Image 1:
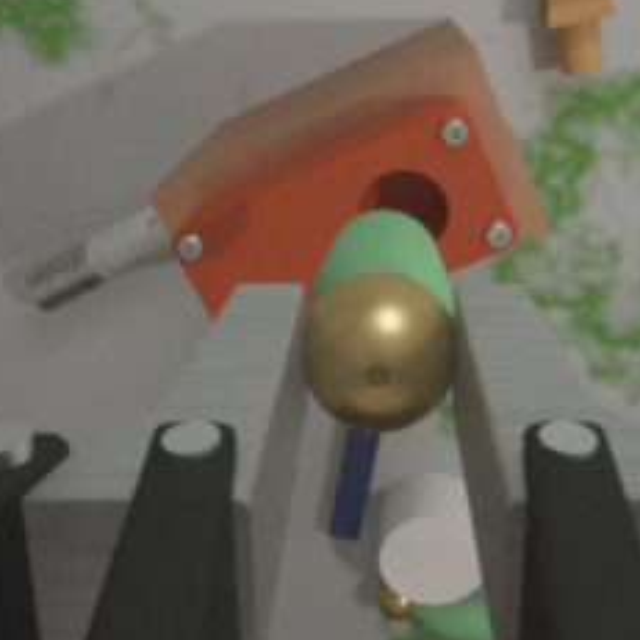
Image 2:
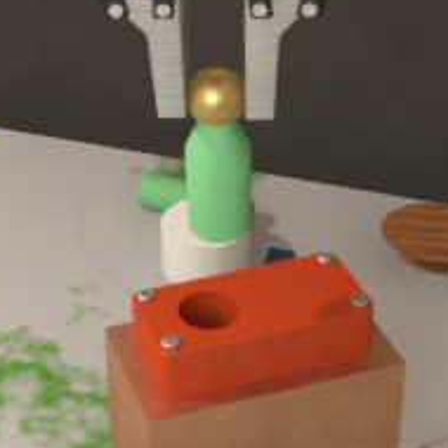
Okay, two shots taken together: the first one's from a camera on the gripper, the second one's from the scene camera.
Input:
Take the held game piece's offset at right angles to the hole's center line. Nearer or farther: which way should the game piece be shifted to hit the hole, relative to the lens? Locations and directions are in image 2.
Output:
Farther

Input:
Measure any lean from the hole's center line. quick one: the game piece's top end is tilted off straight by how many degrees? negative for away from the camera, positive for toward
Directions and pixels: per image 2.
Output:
+12°

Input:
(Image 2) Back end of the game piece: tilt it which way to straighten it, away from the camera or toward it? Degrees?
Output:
Away from the camera, 12°

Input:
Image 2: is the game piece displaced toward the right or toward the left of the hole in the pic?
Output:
toward the right

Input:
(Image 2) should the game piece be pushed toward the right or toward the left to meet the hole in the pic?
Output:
toward the left

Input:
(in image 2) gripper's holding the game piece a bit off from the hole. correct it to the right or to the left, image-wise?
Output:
to the left
